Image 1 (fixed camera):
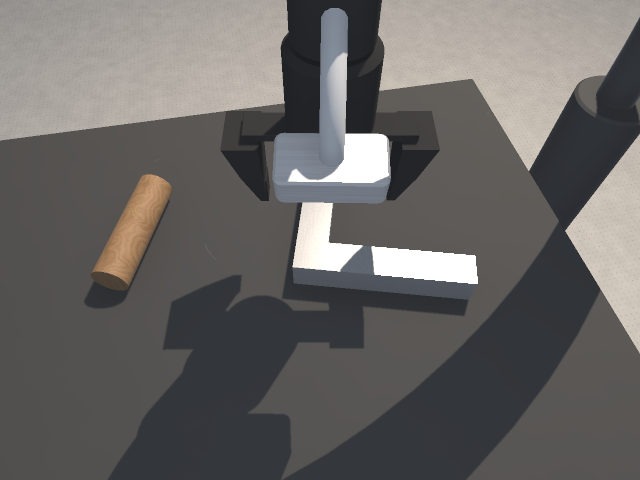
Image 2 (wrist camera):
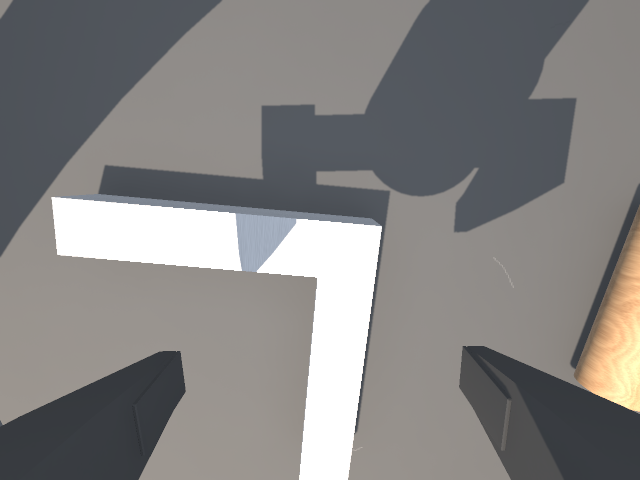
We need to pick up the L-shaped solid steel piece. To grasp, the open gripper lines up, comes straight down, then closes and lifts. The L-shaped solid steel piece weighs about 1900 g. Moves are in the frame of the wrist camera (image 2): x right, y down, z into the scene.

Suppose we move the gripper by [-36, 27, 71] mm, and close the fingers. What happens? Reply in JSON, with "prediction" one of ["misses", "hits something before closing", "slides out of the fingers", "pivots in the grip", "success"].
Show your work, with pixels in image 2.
Open fingertips: [179, 362] and [341, 360]
Their height above the table: 15 mm
Way in: a finger hits the L-shaped solid steel piece at [345, 388].
Answer: {"prediction": "hits something before closing"}
